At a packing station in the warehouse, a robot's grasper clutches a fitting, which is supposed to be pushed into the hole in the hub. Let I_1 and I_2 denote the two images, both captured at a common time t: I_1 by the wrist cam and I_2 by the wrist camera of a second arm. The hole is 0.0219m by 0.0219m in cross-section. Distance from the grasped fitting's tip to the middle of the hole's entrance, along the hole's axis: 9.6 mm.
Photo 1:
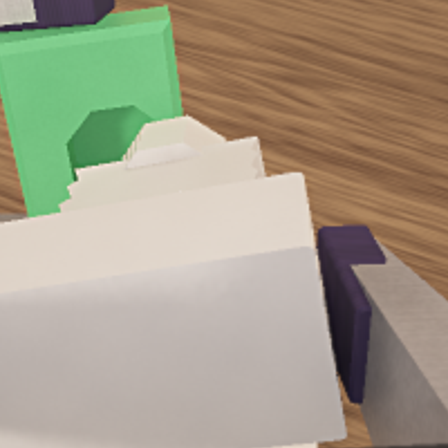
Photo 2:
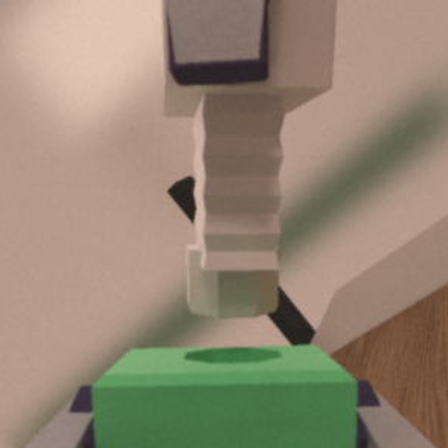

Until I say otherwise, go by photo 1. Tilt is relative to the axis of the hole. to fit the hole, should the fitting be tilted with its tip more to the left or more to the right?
left
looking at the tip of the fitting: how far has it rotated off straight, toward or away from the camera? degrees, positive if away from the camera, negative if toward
-2°
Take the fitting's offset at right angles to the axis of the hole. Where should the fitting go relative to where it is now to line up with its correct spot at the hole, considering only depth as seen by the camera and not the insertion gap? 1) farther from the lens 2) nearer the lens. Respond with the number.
1
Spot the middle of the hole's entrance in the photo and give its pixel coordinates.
(120,156)
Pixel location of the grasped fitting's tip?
(178,165)
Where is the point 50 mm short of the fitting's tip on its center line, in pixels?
(153,301)
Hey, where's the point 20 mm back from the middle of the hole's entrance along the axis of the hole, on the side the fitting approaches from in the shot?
(119,193)
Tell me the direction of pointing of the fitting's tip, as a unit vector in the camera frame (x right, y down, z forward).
[0.10, -0.45, 0.89]
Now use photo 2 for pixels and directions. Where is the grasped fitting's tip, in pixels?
(231,308)
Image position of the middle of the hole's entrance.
(232,354)
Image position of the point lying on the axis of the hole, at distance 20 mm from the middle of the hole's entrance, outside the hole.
(231,265)
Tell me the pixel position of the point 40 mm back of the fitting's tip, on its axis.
(233,133)
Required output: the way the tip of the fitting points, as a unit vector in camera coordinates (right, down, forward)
[0.00, 0.95, 0.32]
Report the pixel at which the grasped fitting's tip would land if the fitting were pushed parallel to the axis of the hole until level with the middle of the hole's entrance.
(232,347)
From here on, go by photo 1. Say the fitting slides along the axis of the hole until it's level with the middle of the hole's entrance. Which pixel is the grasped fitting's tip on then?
(176,148)
